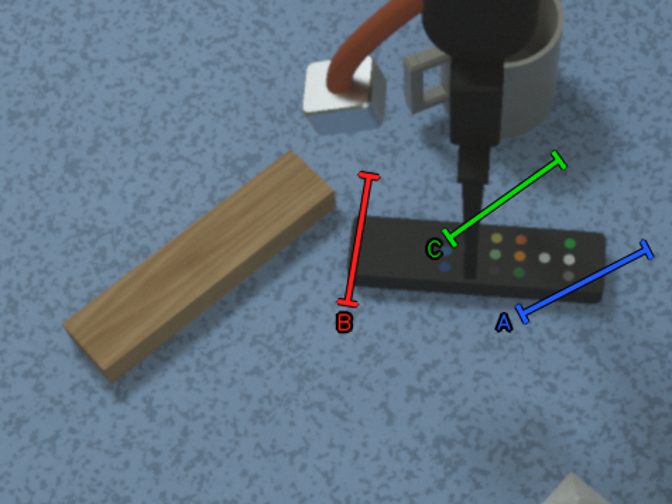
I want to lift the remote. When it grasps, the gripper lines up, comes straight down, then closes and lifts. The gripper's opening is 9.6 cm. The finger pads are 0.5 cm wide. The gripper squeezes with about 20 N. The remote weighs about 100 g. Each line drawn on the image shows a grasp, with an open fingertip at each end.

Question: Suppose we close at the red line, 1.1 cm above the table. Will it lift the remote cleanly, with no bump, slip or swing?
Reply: Yes.
